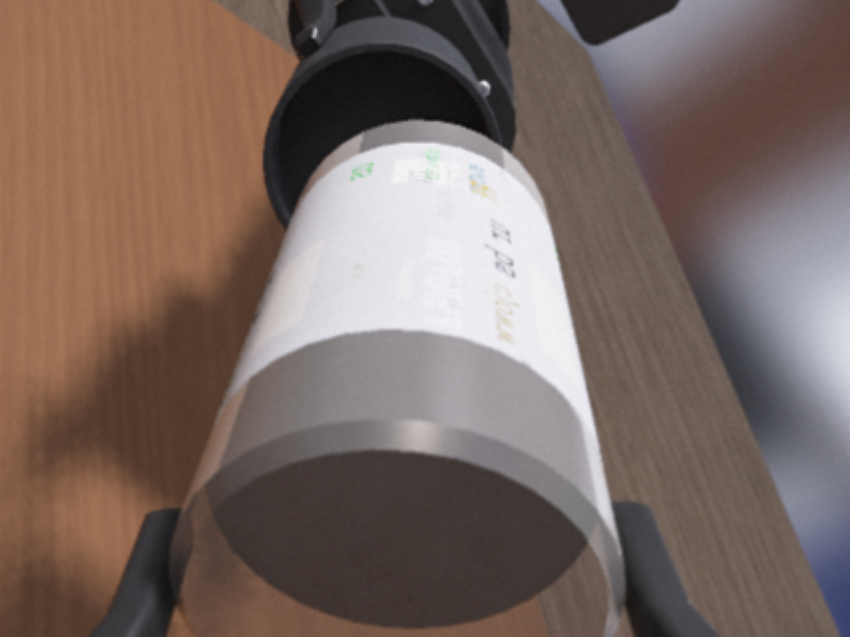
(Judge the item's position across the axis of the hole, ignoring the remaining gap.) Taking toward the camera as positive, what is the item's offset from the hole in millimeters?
-2.0 mm

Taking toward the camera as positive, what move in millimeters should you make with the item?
2.0 mm

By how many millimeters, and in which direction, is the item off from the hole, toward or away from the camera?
2.0 mm away from the camera

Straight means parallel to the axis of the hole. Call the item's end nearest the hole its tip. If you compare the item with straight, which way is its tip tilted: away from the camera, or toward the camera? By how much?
Toward the camera, 5 degrees

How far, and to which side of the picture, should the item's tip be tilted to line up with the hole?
4° to the left

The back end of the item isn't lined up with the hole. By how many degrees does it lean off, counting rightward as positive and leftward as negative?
-4°

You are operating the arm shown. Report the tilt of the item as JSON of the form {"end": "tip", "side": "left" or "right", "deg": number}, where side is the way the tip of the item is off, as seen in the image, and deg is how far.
{"end": "tip", "side": "right", "deg": 4}

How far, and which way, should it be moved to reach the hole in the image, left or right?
7.5 mm left

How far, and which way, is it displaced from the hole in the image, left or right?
7.5 mm right
